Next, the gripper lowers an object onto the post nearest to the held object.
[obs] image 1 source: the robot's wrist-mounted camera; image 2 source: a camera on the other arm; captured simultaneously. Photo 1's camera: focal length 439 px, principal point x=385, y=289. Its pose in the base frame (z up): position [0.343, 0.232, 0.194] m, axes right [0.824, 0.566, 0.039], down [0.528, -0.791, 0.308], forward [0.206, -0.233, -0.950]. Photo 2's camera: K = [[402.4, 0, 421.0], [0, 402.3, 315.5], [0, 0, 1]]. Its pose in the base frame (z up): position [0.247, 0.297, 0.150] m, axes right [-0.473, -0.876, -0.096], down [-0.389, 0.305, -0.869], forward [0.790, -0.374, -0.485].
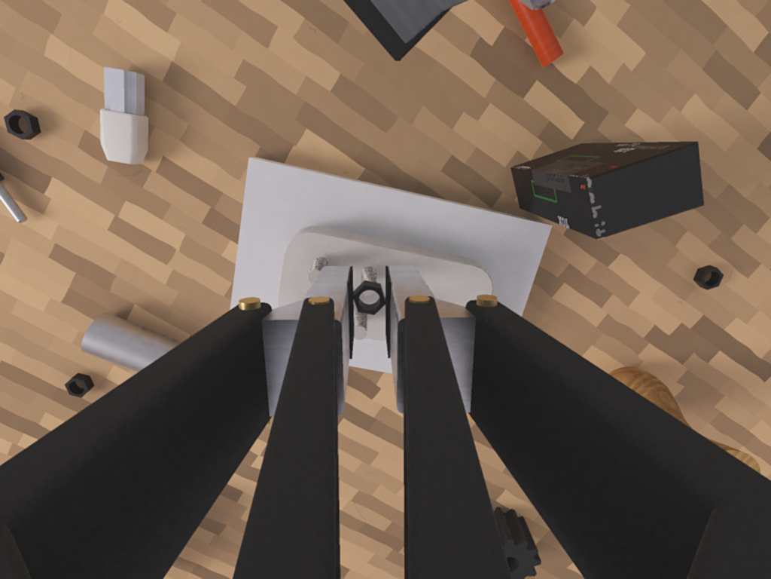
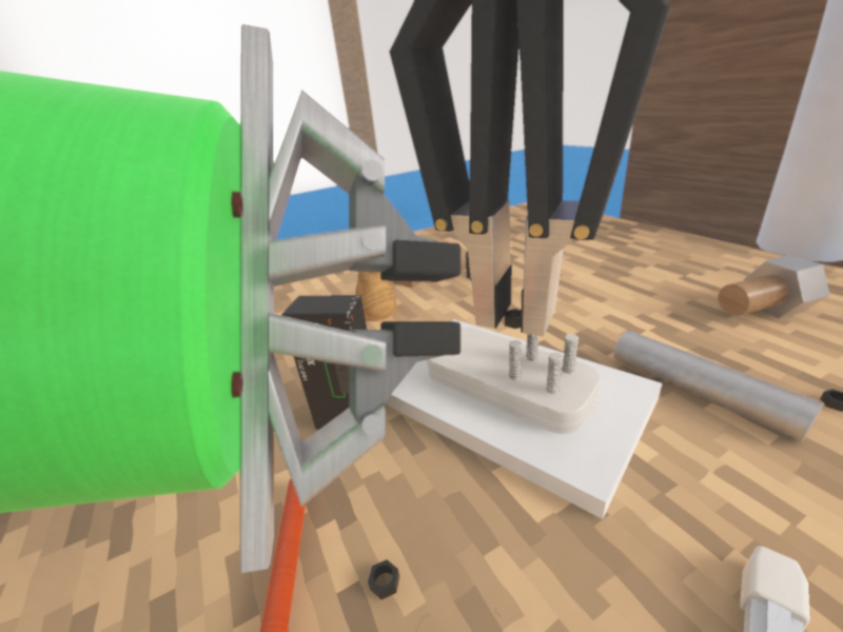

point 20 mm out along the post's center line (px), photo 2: x=516, y=305
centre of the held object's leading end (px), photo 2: x=515, y=323
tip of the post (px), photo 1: x=369, y=288
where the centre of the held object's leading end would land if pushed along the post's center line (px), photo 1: x=369, y=284
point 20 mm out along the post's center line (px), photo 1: x=369, y=307
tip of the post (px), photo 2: x=515, y=343
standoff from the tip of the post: 11.2 mm
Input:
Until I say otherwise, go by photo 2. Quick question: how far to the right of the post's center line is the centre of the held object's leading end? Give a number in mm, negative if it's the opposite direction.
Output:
-0.4
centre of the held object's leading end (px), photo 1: x=369, y=294
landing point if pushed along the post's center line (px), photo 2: x=514, y=344
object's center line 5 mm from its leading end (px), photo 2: x=515, y=313
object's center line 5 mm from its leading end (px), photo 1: x=369, y=300
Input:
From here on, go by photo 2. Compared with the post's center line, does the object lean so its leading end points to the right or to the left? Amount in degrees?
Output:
left, 1°
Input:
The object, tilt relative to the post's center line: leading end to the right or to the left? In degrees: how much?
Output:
left, 1°
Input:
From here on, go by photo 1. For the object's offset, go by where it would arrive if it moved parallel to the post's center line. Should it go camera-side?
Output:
No.
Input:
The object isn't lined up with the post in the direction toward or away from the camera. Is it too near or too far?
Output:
Too near
